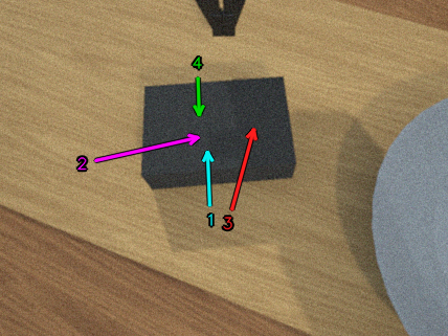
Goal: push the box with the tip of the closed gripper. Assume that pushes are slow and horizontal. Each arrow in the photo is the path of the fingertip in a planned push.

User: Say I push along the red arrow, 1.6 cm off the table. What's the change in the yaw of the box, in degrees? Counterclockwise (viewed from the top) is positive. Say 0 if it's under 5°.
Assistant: 26
